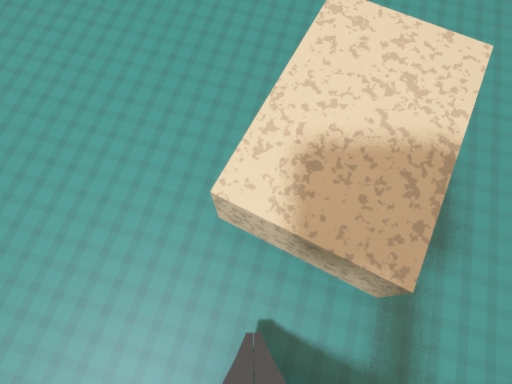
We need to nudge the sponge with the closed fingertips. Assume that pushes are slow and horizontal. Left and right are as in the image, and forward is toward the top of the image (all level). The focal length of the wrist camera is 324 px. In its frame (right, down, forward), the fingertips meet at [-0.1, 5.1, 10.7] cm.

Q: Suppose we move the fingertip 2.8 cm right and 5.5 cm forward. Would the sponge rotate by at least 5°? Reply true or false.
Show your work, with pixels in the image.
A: The push goes from [253, 345] to [325, 190].
In the image, it goes mostly up.
The center of mass is at [353, 133]. Projected to the push's height, it's at [348, 142].
The push's line passes through the center of mass.
Pushing up, through the center of mass, slides it with almost no turn.
Answer: false
